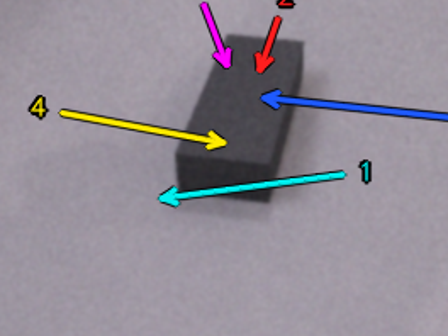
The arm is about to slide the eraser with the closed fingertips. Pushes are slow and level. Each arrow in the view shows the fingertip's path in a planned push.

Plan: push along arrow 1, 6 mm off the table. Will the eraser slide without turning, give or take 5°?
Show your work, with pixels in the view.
The push goes from [342, 174] to [162, 198].
In the view, it goes mostly left.
The center of mass is at [246, 110].
The push's line passes below the center of mass.
Pushing left, below the center of mass, turns it clockwise.
Answer: No
